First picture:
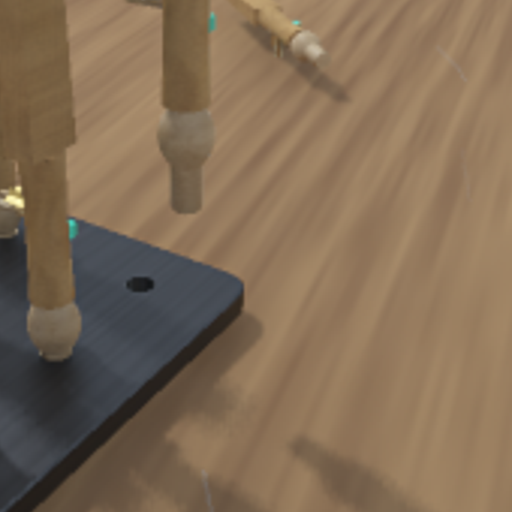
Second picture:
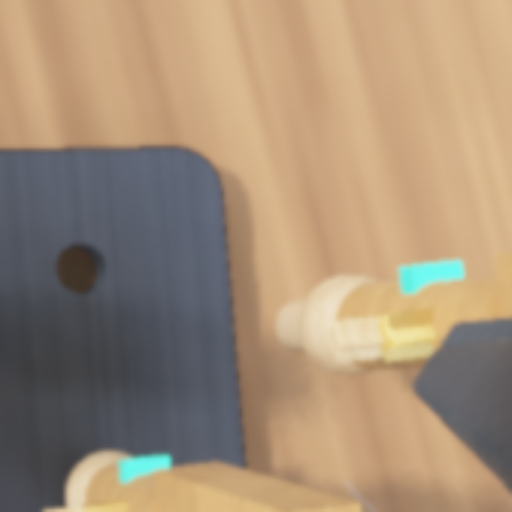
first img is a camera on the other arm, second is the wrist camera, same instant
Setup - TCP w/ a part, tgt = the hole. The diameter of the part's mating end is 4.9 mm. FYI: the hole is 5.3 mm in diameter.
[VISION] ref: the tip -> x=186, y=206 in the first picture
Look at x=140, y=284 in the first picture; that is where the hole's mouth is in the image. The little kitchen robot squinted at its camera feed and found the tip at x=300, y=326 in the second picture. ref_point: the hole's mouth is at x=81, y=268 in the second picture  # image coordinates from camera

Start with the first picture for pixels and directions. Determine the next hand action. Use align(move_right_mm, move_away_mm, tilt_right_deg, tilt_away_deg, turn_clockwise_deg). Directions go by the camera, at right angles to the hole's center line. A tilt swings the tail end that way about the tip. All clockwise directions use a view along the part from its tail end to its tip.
align(-7.6, 15.1, 1, 2, 0)

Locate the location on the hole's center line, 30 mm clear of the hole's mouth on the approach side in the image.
x=138, y=130

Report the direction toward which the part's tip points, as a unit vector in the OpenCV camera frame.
[0.01, 0.84, 0.54]

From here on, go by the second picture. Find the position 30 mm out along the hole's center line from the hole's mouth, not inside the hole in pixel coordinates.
x=149, y=240

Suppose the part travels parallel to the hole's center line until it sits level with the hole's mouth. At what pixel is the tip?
x=223, y=334

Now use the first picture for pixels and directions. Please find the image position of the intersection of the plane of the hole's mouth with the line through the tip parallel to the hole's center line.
x=184, y=334
